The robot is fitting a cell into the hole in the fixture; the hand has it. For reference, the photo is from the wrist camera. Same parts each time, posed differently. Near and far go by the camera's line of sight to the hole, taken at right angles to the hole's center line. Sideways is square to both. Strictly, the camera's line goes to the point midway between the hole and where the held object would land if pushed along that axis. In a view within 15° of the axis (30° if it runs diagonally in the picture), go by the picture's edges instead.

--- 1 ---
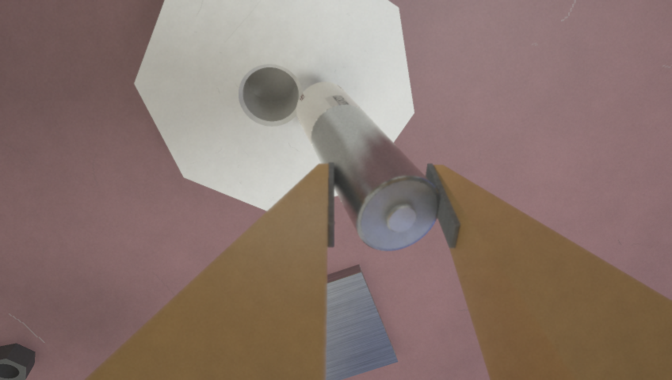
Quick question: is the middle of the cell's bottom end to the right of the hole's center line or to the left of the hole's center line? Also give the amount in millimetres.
17.2 mm right

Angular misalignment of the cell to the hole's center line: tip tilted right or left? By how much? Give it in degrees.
8° left

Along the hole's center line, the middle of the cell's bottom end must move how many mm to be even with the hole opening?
11.4 mm

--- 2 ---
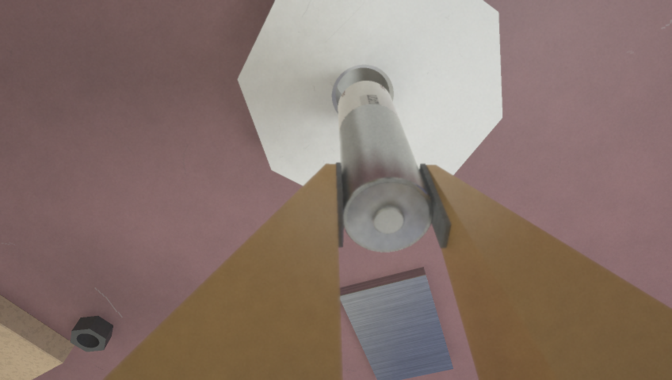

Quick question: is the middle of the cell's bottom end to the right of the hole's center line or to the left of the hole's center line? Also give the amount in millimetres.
0.0 mm

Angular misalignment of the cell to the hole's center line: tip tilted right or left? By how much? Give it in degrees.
0°

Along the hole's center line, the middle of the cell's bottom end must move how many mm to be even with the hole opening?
11.9 mm

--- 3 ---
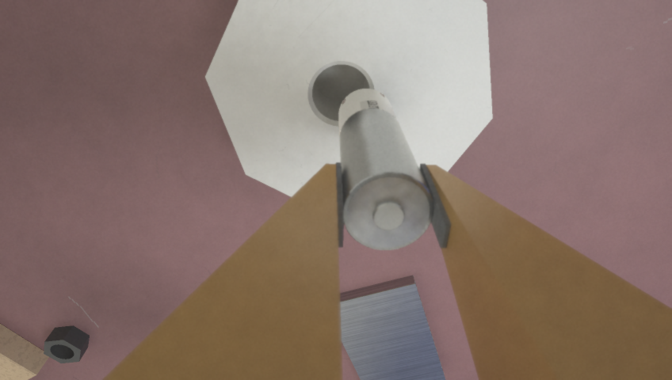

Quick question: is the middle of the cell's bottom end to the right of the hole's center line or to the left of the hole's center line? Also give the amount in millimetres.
7.2 mm right

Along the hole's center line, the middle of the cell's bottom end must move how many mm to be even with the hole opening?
1.7 mm

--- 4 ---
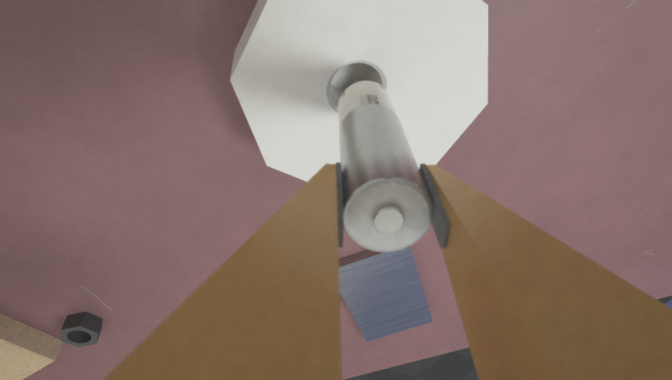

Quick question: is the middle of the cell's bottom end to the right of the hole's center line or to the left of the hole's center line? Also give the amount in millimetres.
0.2 mm right

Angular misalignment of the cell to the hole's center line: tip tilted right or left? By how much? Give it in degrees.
4° right

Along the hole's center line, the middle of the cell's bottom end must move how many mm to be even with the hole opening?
14.5 mm

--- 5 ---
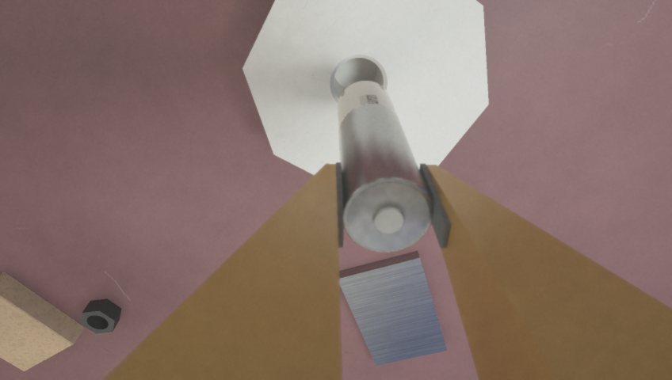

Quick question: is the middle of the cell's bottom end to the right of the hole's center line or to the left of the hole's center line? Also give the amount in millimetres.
0.3 mm right

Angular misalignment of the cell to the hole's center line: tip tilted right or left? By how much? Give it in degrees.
0°

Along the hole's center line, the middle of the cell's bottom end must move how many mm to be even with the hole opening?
25.6 mm
